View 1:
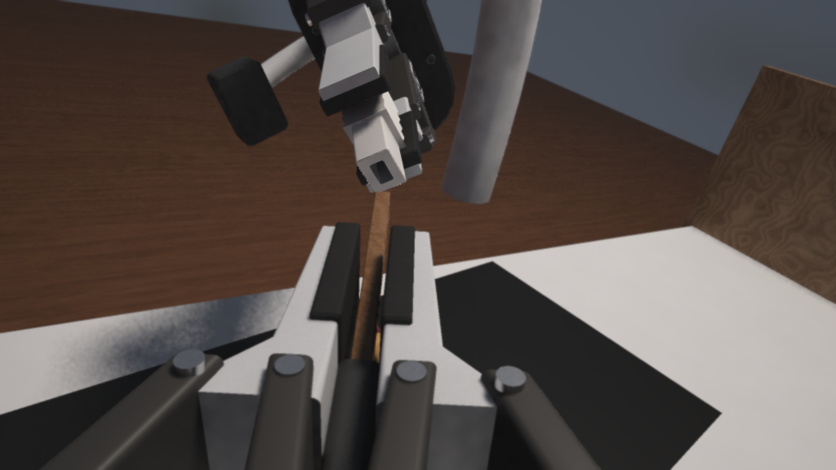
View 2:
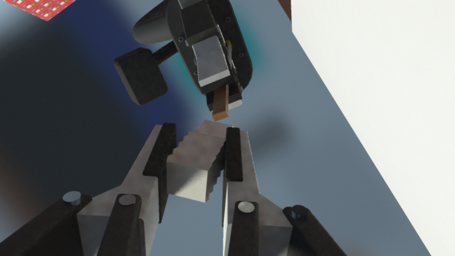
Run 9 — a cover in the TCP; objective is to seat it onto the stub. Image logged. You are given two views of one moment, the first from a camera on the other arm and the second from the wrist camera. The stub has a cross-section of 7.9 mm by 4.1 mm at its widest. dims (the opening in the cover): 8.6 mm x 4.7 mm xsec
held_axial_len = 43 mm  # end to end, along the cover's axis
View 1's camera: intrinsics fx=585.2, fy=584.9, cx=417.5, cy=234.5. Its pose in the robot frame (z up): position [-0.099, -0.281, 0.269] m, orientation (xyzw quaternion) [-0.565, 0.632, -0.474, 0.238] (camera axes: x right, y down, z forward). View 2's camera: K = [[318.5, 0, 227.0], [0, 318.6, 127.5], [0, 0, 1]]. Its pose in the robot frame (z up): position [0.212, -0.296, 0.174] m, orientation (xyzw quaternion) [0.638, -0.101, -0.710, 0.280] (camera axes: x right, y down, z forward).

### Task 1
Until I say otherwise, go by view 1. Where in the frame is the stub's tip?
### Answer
(382, 203)
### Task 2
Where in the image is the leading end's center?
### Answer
(381, 172)
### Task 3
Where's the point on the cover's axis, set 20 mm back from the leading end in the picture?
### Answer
(374, 134)
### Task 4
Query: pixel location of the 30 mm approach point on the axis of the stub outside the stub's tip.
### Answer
(388, 156)
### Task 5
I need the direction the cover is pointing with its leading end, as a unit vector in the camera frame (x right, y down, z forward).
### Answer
[0.15, 0.70, -0.69]
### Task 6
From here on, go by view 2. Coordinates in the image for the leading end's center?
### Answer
(217, 132)
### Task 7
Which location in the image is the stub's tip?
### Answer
(220, 116)
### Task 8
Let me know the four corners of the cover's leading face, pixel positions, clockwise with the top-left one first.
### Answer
(204, 119), (233, 125), (231, 145), (202, 139)
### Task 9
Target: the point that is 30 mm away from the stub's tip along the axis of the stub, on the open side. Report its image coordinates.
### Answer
(218, 148)
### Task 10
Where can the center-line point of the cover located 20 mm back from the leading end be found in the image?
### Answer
(205, 152)
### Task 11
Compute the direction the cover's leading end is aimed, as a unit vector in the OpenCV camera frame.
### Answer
[0.25, -0.41, 0.88]
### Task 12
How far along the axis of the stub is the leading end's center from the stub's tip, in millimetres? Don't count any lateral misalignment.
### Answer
19 mm
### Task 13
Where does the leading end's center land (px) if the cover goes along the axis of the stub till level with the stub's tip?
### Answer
(219, 113)
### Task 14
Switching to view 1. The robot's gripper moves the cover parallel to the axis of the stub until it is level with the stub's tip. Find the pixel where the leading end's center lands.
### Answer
(377, 203)
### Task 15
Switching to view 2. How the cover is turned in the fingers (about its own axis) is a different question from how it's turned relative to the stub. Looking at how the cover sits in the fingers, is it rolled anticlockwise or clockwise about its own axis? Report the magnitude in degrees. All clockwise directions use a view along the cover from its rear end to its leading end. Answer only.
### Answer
1 degree clockwise
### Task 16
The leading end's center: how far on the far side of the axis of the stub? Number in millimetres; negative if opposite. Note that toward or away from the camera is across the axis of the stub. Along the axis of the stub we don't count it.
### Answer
-1
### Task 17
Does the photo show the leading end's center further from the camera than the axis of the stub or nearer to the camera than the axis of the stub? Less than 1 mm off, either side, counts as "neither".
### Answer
nearer
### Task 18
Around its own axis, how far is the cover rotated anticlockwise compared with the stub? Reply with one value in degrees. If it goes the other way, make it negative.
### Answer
-26
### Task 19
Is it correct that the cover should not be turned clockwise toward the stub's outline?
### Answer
Yes
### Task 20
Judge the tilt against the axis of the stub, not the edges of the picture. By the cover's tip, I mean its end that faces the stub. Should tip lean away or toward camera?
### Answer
toward
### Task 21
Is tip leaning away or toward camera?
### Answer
away
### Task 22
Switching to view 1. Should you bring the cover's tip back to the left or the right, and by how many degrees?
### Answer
The left, 11°
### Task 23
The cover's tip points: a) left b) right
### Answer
b
